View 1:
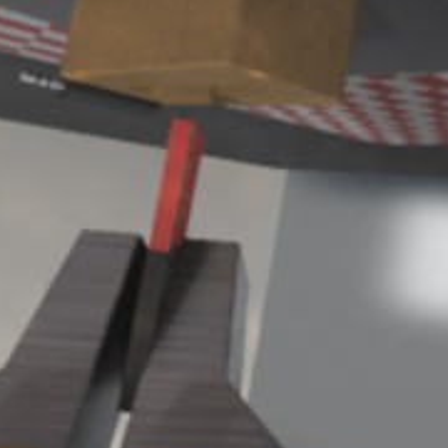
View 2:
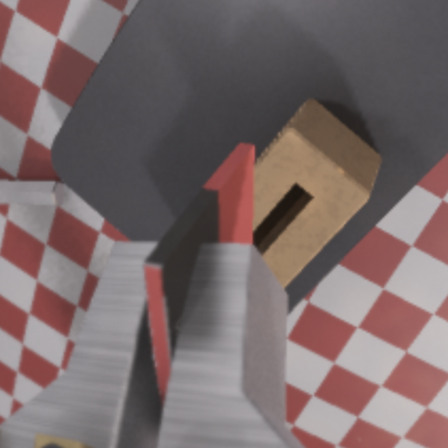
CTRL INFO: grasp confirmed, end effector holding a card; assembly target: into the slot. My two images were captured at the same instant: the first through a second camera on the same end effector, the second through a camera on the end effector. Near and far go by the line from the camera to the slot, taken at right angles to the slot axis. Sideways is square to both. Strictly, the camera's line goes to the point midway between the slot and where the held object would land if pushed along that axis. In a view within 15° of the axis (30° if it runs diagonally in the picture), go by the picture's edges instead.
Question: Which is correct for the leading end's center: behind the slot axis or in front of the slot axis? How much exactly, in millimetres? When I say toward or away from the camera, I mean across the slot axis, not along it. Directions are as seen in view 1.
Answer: Behind, 6.0 mm
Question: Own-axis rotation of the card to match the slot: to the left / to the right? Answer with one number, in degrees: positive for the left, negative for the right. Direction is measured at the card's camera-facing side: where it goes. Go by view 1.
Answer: -35
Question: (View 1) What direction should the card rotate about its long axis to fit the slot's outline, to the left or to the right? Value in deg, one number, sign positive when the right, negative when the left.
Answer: 35
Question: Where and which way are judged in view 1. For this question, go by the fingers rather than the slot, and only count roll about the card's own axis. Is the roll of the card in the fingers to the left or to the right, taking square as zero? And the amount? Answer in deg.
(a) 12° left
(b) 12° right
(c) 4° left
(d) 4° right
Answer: b
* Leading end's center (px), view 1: [191, 128]
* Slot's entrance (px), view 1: [190, 90]
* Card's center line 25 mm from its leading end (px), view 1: [154, 322]
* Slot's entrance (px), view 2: [256, 244]
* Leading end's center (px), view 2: [246, 221]
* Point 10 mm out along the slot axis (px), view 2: [237, 279]
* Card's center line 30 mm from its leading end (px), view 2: [169, 350]
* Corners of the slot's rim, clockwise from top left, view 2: [295, 182], [314, 197], [223, 300], [206, 287]
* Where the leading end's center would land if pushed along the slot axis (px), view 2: [254, 208]
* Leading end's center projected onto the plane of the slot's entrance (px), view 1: [197, 98]
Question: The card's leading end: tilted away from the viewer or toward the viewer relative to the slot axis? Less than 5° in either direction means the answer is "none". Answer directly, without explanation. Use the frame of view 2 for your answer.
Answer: none
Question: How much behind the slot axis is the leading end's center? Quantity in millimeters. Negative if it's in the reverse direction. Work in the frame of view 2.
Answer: -5.3
